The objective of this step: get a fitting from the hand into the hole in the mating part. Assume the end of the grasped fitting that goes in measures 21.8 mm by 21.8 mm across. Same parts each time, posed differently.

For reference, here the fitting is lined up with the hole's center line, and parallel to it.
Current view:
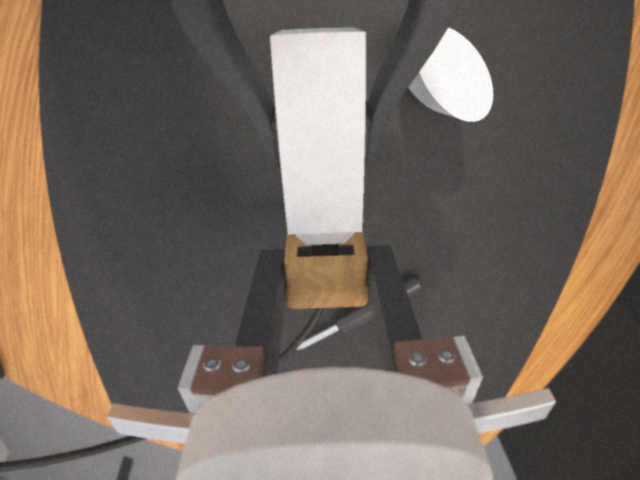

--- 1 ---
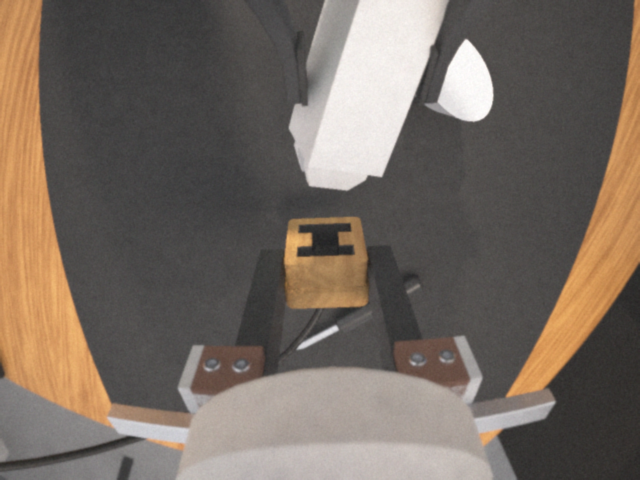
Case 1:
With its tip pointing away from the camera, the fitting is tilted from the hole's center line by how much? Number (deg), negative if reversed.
0
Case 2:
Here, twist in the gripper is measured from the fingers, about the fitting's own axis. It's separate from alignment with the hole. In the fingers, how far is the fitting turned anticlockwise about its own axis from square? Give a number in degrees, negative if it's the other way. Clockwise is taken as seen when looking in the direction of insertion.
15
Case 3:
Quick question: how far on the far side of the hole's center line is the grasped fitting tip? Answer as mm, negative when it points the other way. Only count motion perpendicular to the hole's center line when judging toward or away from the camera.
0.0
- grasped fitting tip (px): (323, 178)
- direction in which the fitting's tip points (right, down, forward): [-0.28, 0.78, 0.57]

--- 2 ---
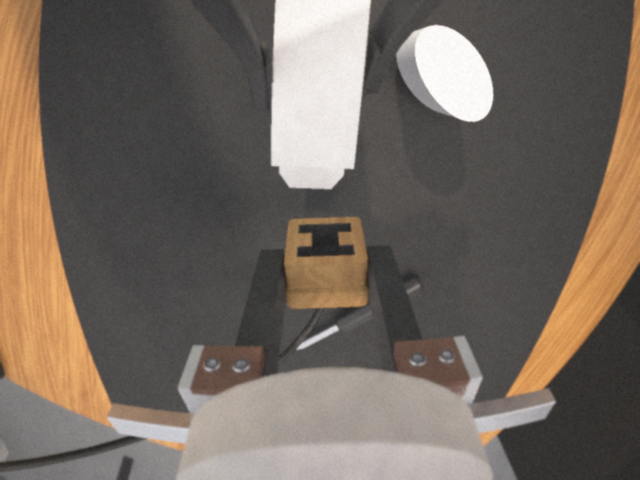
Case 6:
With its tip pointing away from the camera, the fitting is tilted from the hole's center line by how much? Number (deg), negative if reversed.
-3
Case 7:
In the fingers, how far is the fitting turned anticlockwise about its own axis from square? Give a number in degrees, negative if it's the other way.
-12
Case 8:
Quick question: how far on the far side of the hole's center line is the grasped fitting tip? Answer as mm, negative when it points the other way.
0.0
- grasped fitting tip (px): (310, 179)
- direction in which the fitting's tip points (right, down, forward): [-0.07, 0.83, 0.55]

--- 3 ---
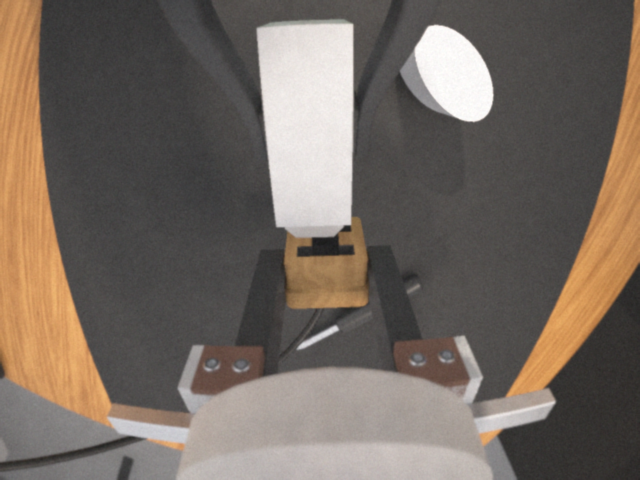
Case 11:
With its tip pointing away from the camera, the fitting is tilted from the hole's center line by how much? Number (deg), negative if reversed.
1
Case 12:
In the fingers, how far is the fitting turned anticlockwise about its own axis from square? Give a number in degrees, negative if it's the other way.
0
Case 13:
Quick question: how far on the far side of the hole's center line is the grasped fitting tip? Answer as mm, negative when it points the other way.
1.3
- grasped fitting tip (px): (314, 226)
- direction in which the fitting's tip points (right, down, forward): [0.02, 0.79, 0.61]

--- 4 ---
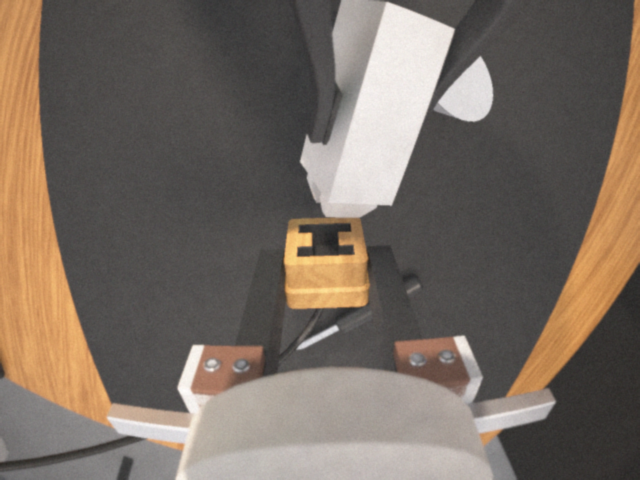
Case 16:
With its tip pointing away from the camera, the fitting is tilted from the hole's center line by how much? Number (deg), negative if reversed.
-2
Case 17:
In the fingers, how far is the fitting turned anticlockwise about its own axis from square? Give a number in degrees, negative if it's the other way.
0
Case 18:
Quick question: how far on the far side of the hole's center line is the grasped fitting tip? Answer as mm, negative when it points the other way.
4.4
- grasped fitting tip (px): (336, 207)
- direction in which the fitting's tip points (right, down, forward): [-0.24, 0.80, 0.55]

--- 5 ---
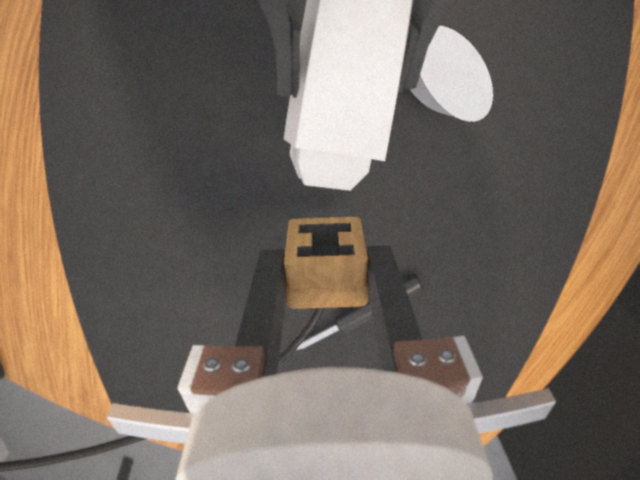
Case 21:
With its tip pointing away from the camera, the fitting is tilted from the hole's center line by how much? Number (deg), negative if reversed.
-17
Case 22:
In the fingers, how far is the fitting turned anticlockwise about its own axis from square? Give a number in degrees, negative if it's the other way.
2
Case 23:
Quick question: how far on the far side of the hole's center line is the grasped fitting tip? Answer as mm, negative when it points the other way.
-14.7
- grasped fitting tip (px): (323, 183)
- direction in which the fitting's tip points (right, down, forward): [-0.16, 0.93, 0.32]

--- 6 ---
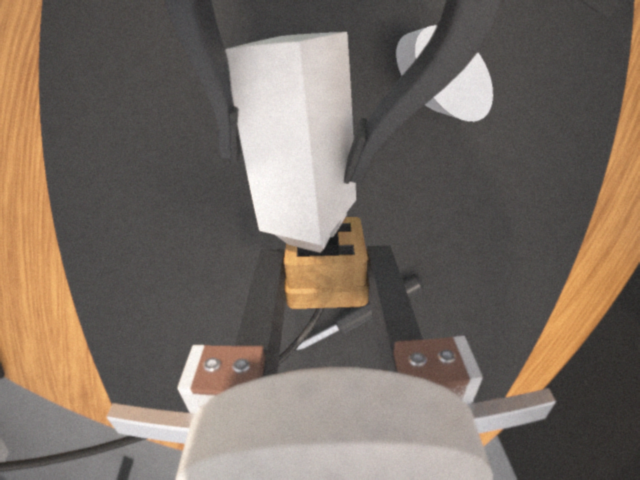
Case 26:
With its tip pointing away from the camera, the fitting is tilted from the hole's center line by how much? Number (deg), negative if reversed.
0
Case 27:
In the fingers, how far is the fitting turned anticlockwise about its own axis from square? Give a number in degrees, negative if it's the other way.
-24
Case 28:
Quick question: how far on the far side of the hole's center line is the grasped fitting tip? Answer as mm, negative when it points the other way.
-0.1
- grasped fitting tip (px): (312, 238)
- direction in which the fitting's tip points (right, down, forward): [0.08, 0.80, 0.59]

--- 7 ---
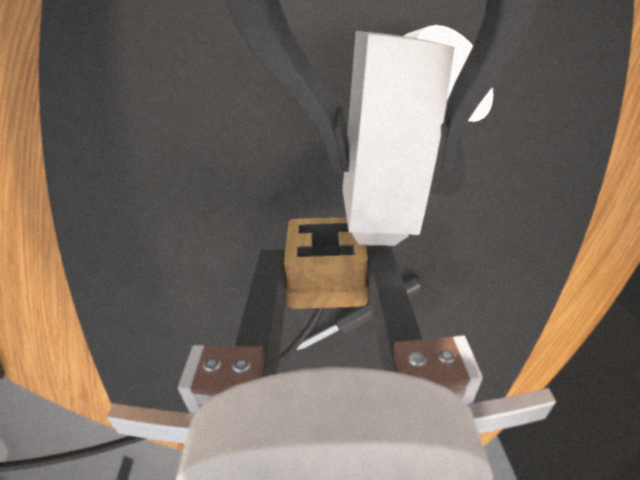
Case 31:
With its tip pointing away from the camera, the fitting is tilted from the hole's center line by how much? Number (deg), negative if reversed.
-2
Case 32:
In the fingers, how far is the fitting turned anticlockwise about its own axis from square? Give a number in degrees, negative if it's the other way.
11
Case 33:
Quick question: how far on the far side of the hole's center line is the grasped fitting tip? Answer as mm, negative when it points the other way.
2.2
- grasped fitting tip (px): (374, 234)
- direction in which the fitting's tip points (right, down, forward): [-0.05, 0.82, 0.58]
